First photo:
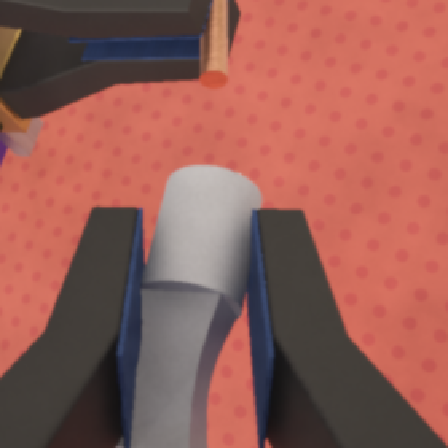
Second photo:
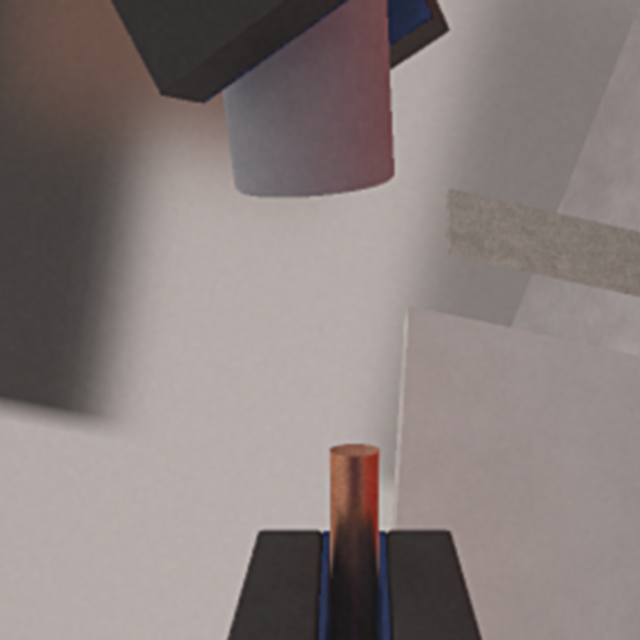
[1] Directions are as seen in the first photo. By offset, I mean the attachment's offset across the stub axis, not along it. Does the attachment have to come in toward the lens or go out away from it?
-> out

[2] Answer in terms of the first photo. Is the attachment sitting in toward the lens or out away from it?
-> in

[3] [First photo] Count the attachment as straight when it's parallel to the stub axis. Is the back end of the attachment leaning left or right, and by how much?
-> Left, 11°

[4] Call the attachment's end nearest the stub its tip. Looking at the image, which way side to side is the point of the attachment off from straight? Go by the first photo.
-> Right
